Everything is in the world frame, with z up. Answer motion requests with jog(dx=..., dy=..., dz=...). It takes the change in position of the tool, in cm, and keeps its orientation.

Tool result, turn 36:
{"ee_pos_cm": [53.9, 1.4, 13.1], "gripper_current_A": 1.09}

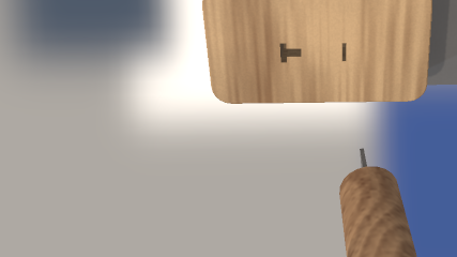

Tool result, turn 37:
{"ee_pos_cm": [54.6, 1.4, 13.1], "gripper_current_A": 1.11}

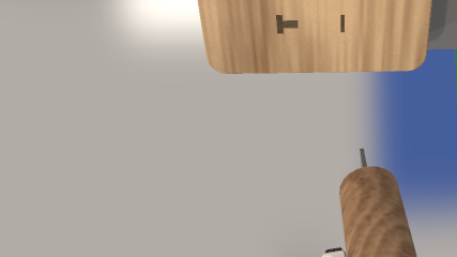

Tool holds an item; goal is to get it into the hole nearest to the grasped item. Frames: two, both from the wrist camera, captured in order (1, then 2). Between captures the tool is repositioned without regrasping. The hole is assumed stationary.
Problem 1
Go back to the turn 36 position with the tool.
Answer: jog(dx=-0.7, dy=0.0, dz=0.0)

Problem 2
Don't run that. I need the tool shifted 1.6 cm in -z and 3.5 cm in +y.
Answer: jog(dx=0.0, dy=3.5, dz=-1.6)

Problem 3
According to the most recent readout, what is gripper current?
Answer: 1.11 A
